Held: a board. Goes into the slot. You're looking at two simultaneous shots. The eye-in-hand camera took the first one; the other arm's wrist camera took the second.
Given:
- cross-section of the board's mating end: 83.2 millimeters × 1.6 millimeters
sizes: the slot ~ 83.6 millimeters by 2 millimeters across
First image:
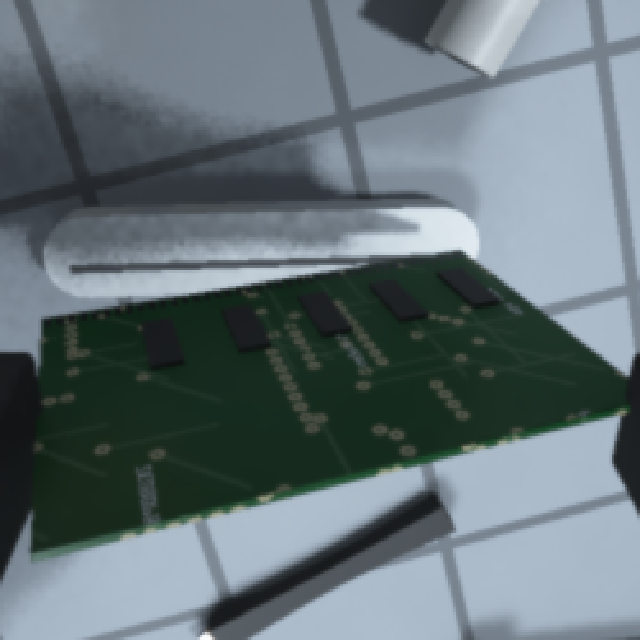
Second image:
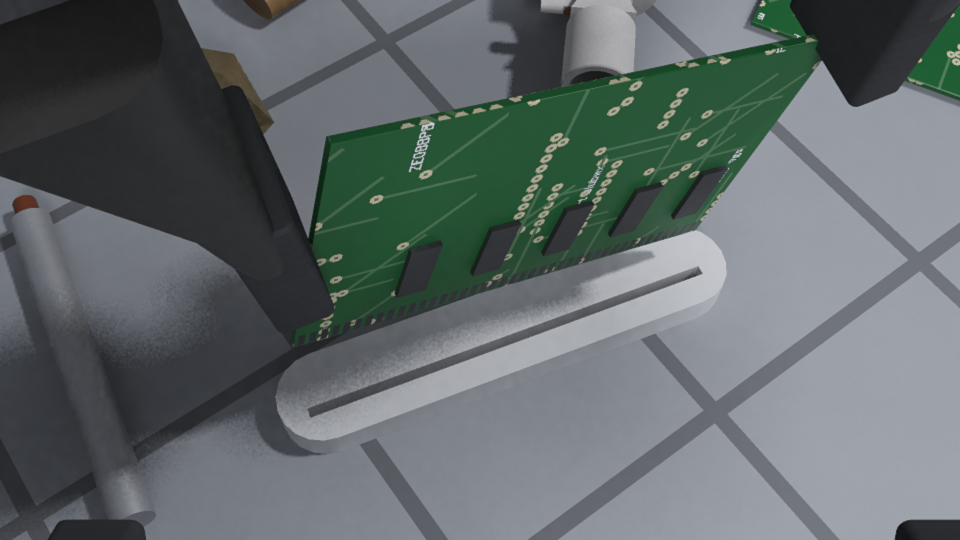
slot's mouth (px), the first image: [264, 263]
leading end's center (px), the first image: [268, 284]
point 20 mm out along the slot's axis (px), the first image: [268, 300]
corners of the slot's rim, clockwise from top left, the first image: [76, 264], [445, 253], [444, 261], [77, 273]
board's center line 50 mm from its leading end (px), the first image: [365, 443]
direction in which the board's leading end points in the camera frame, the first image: [-0.30, -0.29, 0.91]
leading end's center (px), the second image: [509, 280]
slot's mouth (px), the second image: [512, 338]
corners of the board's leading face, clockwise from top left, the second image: [301, 336], [683, 226], [687, 233], [304, 344]
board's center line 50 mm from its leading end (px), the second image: [598, 105]
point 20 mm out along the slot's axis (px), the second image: [516, 290]
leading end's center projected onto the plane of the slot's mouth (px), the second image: [506, 326]
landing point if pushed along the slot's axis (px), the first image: [264, 250]
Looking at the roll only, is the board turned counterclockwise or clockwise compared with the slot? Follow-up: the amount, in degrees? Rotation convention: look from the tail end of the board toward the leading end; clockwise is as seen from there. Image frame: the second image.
counterclockwise, 2.4 degrees
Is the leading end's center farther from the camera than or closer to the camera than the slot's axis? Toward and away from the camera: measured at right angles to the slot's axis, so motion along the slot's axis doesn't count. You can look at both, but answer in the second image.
farther
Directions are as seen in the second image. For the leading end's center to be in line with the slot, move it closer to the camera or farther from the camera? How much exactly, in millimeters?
closer, 3 mm
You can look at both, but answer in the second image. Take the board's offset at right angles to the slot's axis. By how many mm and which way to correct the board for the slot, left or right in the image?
1 mm right
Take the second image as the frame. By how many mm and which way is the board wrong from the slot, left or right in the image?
1 mm left
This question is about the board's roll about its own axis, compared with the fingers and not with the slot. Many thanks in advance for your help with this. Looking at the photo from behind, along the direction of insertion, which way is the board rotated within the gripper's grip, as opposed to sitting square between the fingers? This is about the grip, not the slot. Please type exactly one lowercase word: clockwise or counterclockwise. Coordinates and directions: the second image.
counterclockwise
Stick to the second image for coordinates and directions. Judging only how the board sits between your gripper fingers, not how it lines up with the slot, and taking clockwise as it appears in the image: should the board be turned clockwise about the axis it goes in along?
Yes
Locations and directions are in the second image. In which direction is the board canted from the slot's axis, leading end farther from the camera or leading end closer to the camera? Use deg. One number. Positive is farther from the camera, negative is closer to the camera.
-3.0
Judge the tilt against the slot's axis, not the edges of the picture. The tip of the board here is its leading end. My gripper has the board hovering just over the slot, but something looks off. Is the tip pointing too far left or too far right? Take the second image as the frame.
Too far left.
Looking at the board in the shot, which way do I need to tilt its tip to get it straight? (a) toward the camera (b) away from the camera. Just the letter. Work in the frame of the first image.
b
